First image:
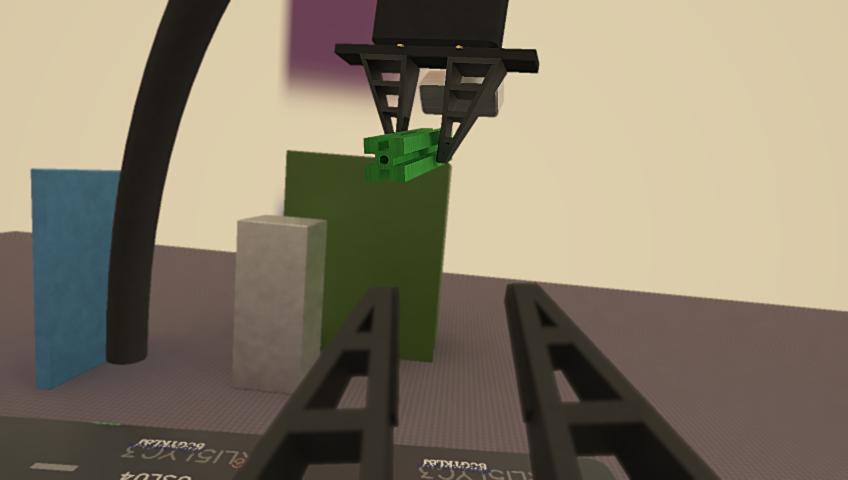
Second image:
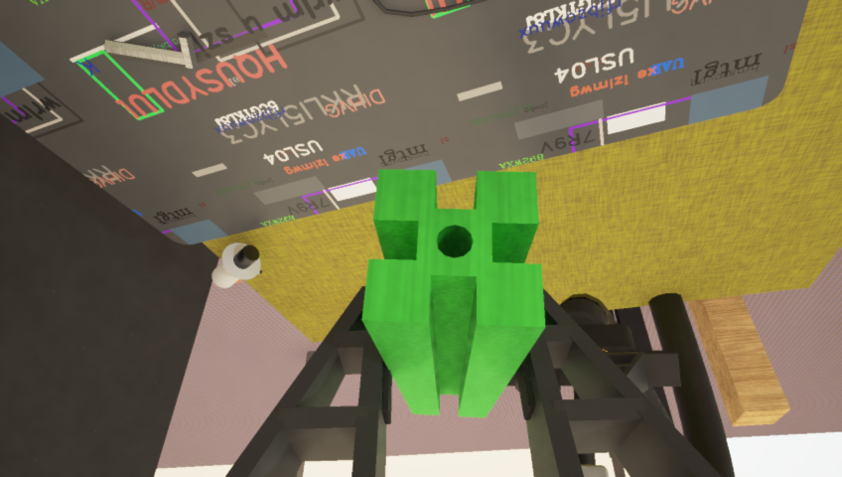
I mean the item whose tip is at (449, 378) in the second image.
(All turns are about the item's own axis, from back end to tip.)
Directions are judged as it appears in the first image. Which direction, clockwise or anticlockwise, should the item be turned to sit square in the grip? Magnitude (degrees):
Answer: 5° clockwise

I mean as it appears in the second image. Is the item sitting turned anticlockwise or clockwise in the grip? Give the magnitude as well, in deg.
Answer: 5° clockwise
